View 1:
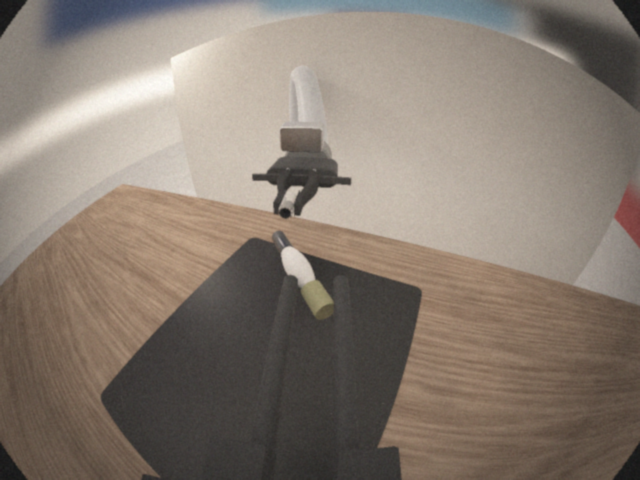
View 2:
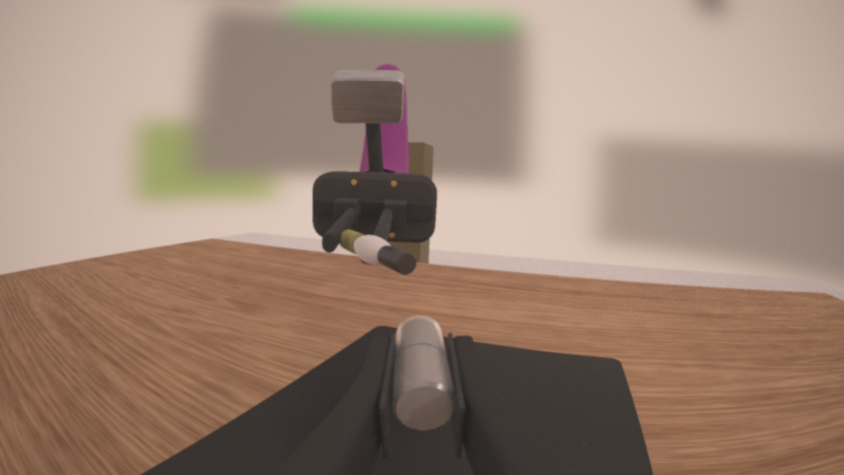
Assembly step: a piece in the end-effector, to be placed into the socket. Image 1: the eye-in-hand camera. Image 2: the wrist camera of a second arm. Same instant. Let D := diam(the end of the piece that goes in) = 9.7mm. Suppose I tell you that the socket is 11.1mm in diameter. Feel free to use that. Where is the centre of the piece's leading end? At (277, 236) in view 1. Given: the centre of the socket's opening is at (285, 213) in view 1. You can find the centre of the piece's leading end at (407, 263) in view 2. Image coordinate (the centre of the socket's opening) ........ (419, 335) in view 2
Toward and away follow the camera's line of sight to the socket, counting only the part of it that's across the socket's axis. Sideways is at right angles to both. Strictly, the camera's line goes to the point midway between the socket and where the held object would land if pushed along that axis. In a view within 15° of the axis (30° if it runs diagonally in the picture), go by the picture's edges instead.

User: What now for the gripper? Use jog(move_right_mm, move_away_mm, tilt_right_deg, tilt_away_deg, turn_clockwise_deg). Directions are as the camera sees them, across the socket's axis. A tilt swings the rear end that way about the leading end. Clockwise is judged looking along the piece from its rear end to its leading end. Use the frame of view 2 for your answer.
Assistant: jog(3.2, 8.6, 29, -1, 0)
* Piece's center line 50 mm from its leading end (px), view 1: (307, 283)
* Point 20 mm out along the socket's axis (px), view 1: (281, 224)
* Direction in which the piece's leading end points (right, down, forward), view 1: [-0.46, -0.54, 0.71]
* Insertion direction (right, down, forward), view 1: [0.04, -0.56, 0.83]
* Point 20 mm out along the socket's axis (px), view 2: (417, 309)
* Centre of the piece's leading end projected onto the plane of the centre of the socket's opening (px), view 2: (407, 309)
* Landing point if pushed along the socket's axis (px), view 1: (288, 205)

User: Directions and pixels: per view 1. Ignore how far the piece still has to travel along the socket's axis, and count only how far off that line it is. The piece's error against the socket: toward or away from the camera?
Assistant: Toward

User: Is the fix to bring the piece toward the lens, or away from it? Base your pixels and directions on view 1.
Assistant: Away from the lens, 9.2 mm.
